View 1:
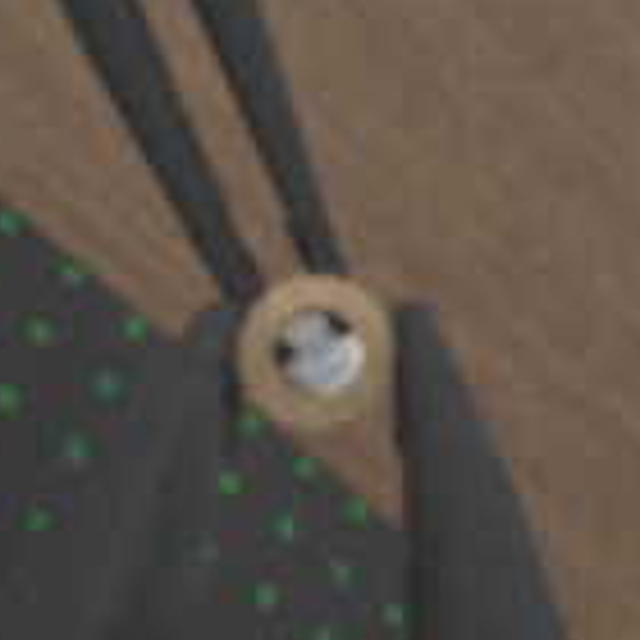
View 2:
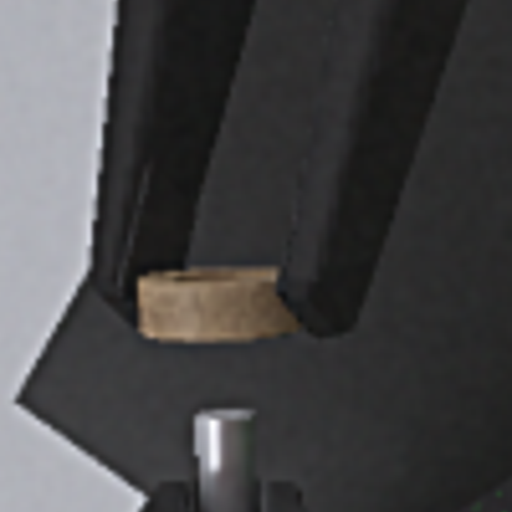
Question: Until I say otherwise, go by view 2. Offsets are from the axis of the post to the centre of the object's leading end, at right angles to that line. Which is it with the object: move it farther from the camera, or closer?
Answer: Move it closer to the camera, 7 mm.
